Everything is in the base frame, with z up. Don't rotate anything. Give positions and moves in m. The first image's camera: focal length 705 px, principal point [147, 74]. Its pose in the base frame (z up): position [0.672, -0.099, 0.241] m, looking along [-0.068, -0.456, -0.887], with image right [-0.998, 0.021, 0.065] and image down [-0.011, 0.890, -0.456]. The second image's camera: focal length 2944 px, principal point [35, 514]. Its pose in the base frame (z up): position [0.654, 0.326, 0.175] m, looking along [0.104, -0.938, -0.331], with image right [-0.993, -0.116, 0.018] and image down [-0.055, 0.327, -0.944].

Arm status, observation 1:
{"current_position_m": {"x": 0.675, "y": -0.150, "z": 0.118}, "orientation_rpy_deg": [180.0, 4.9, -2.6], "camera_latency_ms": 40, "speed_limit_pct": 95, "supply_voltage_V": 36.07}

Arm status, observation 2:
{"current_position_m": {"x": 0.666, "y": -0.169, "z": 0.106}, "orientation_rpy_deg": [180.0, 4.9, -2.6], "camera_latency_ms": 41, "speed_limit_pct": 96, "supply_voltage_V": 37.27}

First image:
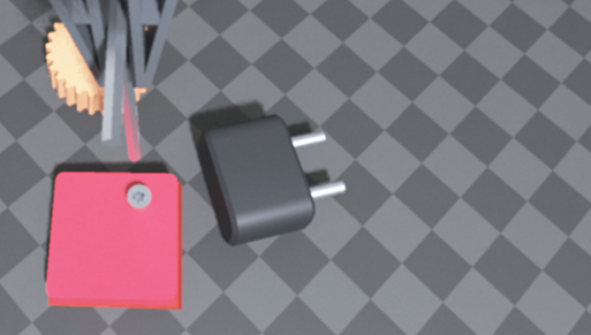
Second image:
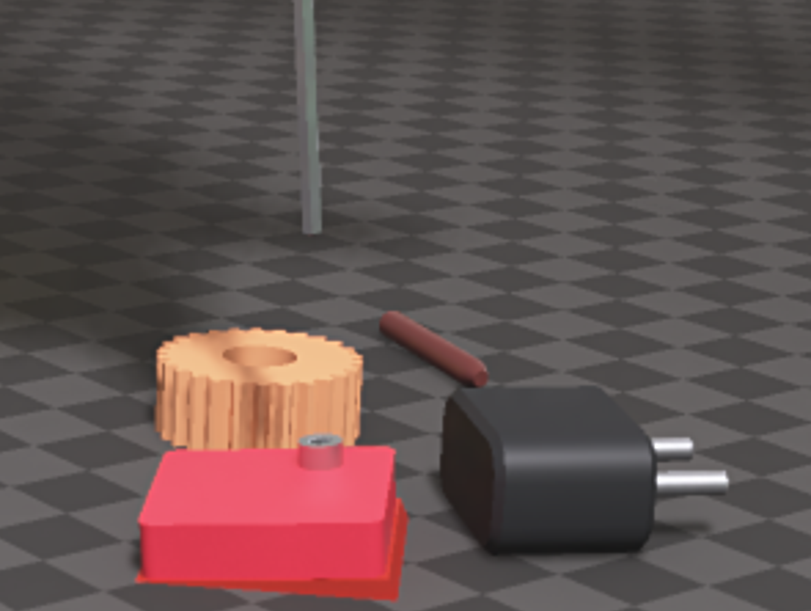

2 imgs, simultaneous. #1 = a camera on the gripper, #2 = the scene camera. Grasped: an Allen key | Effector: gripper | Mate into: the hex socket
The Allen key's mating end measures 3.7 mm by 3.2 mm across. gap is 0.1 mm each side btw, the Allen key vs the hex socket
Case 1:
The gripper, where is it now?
{"x": 0.666, "y": -0.169, "z": 0.106}
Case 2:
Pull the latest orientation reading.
[180.0, 4.9, -2.6]
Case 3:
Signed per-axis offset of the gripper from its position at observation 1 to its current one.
{"x": -0.009, "y": -0.019, "z": -0.012}
